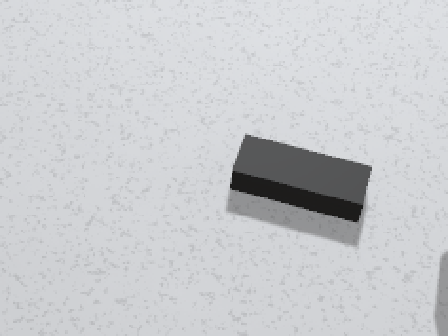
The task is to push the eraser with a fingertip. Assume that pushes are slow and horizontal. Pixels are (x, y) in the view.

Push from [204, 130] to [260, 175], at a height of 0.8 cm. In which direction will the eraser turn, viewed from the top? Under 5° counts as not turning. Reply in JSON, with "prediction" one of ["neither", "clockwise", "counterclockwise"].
{"prediction": "counterclockwise"}
